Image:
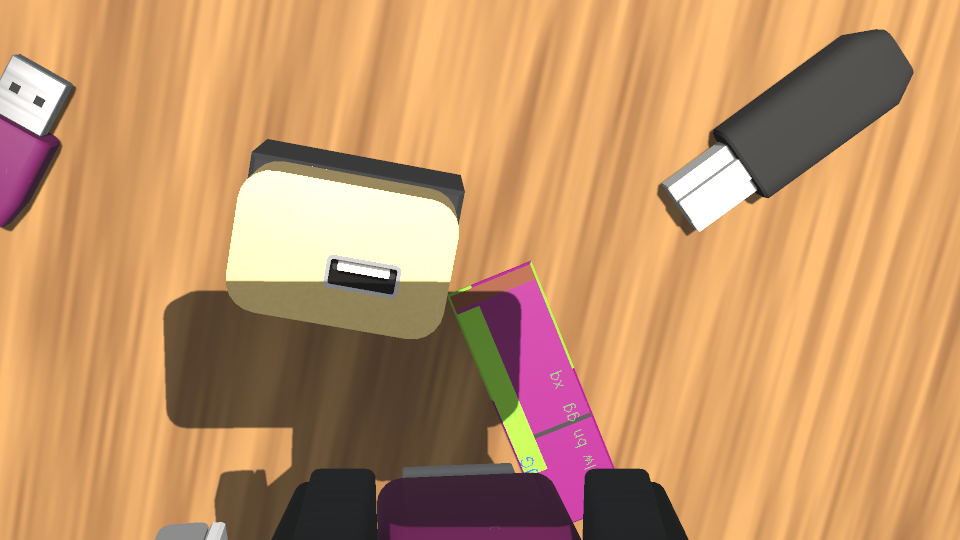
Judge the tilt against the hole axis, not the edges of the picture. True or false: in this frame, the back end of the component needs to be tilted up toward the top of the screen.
False

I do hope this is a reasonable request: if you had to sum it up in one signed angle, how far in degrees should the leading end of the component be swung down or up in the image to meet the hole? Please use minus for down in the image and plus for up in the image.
+4.2°

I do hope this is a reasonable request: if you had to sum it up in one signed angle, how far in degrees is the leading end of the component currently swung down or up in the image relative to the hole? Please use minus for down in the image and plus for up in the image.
-4.2°

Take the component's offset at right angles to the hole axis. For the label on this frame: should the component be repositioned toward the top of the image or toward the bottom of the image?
Top

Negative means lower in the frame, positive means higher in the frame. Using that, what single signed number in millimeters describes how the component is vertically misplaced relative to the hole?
-3.2 mm

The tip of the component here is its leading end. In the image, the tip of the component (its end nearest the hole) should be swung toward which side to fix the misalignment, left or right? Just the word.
right

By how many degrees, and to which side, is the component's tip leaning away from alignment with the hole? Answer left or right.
2.9 degrees, left

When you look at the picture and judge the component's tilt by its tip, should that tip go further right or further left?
The tip should go further right.

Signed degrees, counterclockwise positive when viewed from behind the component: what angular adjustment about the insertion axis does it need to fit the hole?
-11.3

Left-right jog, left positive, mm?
14.6 mm

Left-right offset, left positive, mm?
-14.6 mm

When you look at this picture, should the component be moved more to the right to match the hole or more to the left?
left
